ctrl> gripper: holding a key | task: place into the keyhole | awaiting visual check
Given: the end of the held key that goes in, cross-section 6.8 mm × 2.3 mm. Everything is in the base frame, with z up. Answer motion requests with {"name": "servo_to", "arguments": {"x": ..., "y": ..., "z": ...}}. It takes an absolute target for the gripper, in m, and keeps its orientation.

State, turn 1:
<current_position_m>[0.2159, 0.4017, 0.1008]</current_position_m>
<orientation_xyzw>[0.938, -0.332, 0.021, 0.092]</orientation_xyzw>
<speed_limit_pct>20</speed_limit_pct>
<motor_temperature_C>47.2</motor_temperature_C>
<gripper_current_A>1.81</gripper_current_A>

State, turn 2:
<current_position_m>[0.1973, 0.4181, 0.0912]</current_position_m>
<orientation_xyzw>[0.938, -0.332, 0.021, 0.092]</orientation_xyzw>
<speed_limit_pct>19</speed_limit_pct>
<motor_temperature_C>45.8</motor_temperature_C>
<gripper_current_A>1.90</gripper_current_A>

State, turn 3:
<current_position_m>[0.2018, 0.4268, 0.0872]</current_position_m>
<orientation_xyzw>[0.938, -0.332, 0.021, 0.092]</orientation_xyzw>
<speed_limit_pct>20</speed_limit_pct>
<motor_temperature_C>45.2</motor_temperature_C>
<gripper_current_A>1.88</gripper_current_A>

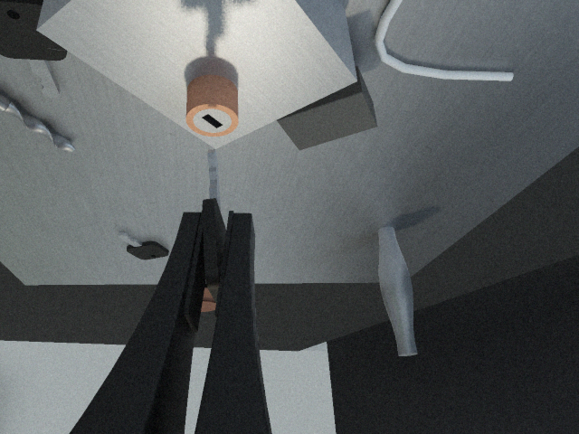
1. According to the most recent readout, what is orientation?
[0.938, -0.332, 0.021, 0.092]
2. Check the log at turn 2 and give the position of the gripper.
[0.1973, 0.4181, 0.0912]
